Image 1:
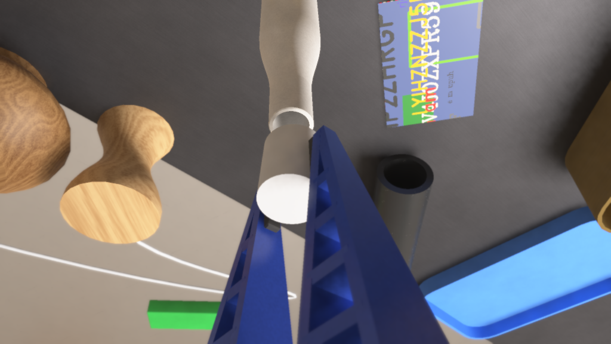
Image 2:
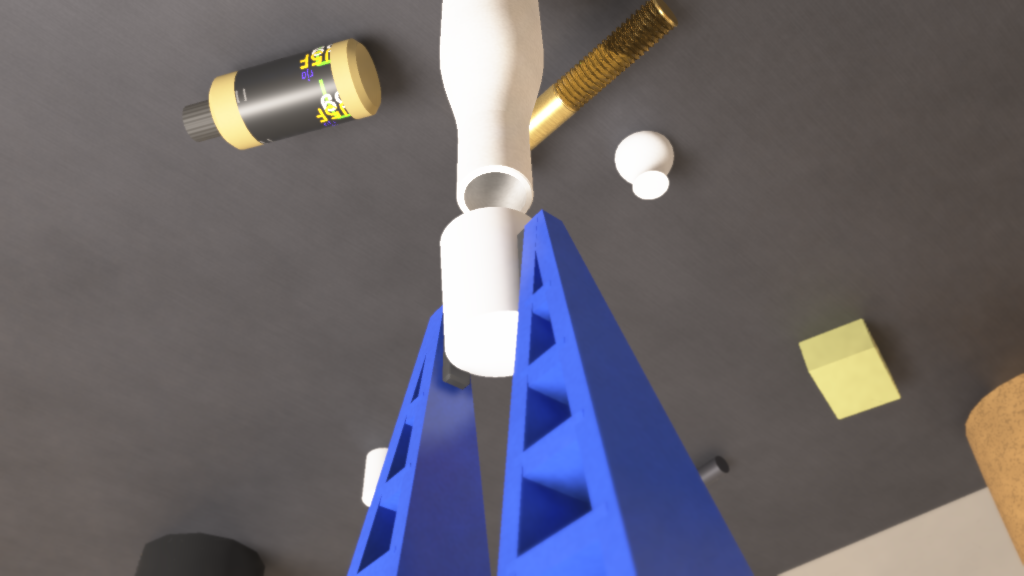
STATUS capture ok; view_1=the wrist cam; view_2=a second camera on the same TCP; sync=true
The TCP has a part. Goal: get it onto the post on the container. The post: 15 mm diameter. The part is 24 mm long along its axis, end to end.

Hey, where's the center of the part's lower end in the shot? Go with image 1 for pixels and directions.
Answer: (294, 148)
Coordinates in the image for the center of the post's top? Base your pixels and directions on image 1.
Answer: (291, 125)
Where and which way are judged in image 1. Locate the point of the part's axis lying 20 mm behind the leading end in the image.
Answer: (291, 190)
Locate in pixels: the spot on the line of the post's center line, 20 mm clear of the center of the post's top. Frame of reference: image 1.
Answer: (291, 168)
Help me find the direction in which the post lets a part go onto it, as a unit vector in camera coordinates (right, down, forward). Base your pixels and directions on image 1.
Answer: [-0.03, -0.71, 0.70]
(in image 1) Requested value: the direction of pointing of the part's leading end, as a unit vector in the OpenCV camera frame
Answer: [0.03, -0.64, 0.77]
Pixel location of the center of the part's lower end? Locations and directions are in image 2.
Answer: (491, 241)
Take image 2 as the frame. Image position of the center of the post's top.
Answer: (495, 197)
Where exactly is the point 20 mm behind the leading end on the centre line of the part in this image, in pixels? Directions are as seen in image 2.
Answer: (499, 327)
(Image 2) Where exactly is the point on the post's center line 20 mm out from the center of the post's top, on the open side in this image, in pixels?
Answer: (496, 267)
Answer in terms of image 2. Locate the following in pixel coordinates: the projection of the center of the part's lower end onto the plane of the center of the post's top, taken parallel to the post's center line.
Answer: (490, 200)
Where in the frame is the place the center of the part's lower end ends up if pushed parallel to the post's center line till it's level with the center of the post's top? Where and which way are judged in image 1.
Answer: (293, 123)
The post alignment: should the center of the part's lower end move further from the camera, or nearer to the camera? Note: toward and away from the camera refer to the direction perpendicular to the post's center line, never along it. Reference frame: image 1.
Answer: Further
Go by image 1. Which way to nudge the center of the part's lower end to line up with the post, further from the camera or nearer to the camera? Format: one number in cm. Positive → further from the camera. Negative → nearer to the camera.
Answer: 0.1
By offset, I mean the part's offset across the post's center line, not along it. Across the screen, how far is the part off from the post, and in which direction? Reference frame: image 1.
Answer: 1 mm to the right
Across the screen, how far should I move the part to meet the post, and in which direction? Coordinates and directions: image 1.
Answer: 1 mm to the left
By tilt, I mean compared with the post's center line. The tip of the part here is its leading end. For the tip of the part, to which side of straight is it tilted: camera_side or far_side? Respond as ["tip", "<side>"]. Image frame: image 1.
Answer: ["tip", "far_side"]
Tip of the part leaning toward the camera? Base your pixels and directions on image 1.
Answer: No
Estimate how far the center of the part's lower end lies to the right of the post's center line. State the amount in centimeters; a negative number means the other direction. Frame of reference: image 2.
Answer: -0.1
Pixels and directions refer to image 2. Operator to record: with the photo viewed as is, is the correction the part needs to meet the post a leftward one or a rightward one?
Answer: Rightward
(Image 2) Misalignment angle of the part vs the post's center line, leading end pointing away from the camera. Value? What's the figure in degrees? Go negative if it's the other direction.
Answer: -5.5
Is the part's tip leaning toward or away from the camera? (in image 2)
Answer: It's leaning toward the camera.
